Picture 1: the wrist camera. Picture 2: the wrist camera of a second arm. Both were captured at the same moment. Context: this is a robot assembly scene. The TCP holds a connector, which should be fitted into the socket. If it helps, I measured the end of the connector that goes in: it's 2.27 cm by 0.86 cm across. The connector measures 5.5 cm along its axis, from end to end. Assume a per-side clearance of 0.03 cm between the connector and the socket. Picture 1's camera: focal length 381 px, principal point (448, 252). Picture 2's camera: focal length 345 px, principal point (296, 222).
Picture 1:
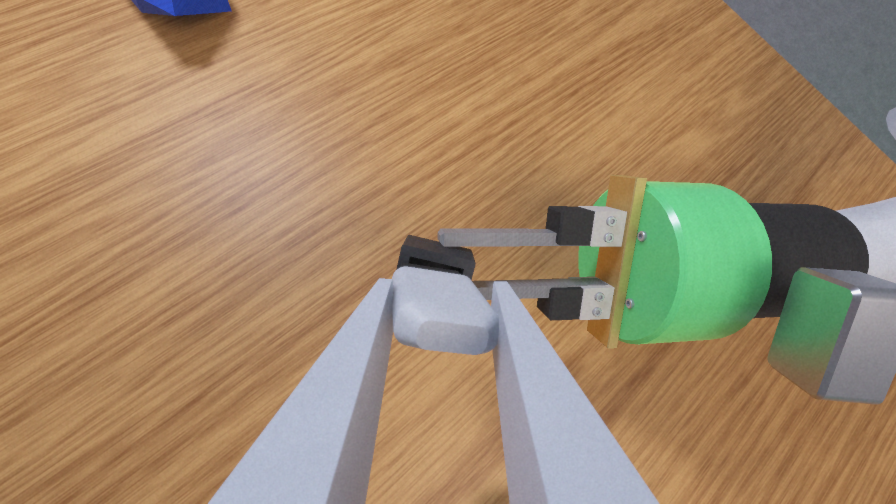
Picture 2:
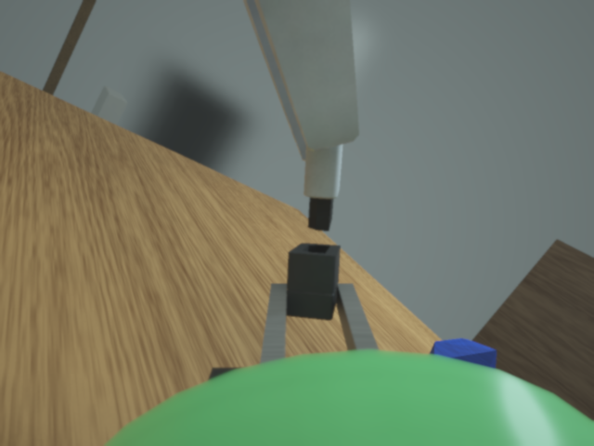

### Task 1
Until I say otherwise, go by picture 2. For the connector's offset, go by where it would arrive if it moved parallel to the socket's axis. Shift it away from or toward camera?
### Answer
Toward
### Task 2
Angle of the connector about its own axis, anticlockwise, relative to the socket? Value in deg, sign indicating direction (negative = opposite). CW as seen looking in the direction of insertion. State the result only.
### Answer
+2
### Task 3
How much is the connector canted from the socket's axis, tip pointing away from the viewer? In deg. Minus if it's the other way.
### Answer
+9
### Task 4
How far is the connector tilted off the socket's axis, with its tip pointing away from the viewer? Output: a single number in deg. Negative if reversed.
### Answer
+9
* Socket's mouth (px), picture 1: (434, 273)
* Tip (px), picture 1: (427, 276)
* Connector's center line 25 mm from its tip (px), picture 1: (436, 298)
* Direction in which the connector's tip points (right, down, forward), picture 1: [-0.17, -0.23, 0.96]
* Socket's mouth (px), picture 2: (316, 248)
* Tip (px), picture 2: (320, 224)
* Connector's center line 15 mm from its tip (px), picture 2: (322, 187)
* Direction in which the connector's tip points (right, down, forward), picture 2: [-0.05, 0.97, 0.23]
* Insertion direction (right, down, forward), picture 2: [-0.05, 1.00, 0.07]
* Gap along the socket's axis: 9.9 mm
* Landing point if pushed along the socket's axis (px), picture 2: (319, 247)
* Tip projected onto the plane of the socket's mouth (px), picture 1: (428, 270)
